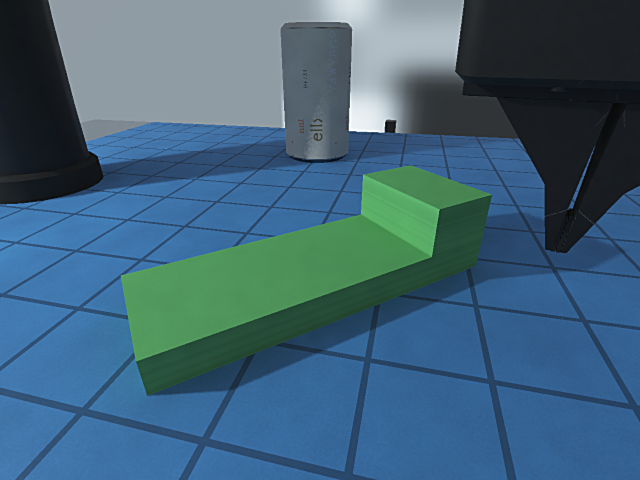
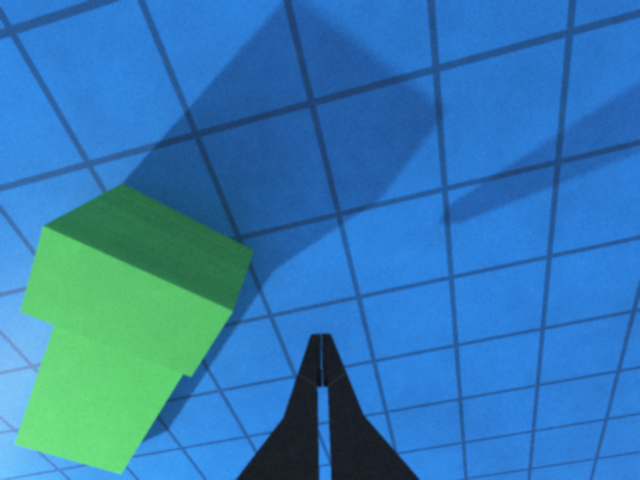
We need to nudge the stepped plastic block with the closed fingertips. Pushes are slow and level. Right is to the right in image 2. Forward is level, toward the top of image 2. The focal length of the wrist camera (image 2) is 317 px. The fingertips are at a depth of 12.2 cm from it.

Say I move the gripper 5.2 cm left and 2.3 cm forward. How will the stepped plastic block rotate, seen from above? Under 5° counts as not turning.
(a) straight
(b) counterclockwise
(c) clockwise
b

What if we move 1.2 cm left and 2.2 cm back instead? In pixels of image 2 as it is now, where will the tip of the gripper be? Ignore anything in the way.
[291, 377]

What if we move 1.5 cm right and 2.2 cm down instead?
[352, 301]

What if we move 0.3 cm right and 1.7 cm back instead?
[327, 369]

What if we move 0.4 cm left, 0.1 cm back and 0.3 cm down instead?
[309, 334]

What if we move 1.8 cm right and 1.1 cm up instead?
[373, 359]

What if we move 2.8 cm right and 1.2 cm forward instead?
[397, 312]
